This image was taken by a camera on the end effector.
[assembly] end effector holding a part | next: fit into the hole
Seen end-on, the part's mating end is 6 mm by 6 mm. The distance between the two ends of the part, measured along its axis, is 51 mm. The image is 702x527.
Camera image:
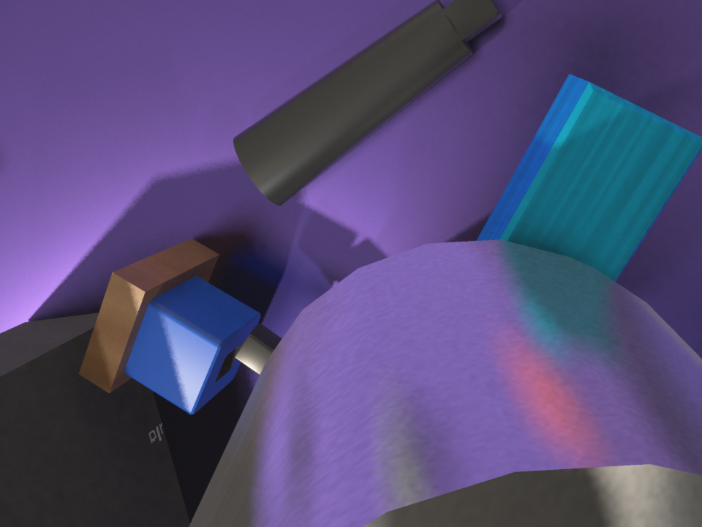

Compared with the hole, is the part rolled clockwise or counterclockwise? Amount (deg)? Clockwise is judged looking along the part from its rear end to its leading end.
2° clockwise

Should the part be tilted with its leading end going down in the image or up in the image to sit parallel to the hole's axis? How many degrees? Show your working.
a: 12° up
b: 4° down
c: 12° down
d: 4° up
Leading end at (246, 339)
10 mm back along its center line: (291, 371)
If it were straight, that would be at (293, 367)
The difference has a component of 4.0 px down in the image
At about 5.63 px/mm, that's 4.0 / 5.63 = 0.7 mm
Its rear end leans asin(0.7 / 10) = 4° that way, so its leading end points up in the image
Answer: b

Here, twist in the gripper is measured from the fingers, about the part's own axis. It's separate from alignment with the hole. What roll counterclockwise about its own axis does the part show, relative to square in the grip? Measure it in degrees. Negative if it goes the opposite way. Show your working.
Across its leading end, its midline runs from (238, 351) to (254, 327)
Square in the fingers, that would run from (238, 351) to (254, 327)
So it's rolled about 0°
Answer: 0

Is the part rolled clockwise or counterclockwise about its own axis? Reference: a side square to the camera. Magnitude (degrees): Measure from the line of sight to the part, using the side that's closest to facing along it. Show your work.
Across its leading end, its midline runs from (238, 351) to (254, 327)
Square to the camera, that would run from (236, 353) to (256, 325)
So it's rolled about 30° counterclockwise
Answer: 30° counterclockwise

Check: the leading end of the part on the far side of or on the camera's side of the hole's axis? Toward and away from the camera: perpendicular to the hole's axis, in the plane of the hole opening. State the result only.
Camera's side

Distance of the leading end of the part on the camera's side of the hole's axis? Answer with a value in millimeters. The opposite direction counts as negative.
6.8

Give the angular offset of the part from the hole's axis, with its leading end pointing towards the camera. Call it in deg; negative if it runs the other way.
11

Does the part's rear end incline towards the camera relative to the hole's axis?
No

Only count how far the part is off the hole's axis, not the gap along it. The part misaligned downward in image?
No

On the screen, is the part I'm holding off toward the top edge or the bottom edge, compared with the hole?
top
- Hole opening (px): (228, 363)
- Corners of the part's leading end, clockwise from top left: (259, 321), (243, 344), (232, 358), (249, 334)
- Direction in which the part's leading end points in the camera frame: [-0.82, -0.58, -0.01]
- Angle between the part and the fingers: 77°
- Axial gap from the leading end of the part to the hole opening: 2.2 mm
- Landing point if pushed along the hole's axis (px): (236, 333)
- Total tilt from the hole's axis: 12°
